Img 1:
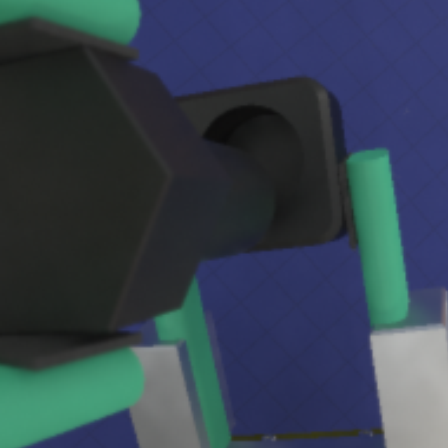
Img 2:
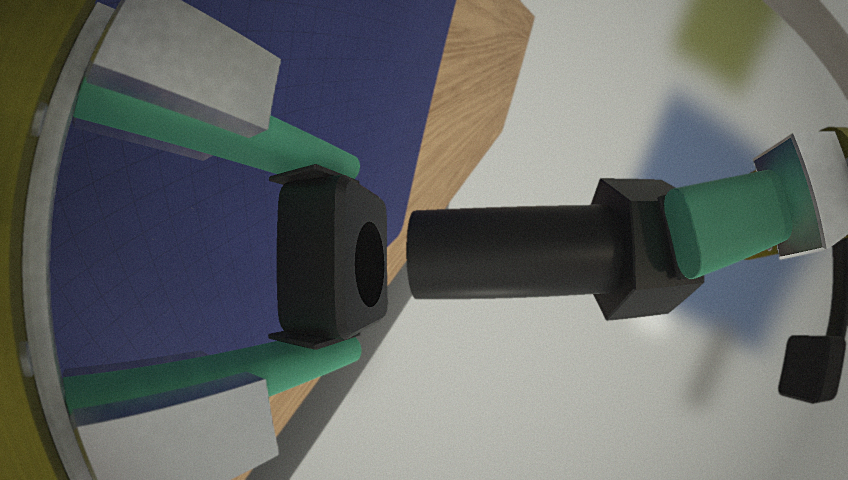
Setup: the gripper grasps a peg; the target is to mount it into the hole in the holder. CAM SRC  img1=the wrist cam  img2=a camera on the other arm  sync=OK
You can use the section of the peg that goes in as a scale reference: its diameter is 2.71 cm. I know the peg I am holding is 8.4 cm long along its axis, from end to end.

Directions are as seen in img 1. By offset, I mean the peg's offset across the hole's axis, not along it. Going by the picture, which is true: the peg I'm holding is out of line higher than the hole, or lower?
lower
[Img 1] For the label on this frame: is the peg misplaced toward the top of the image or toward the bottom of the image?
Bottom
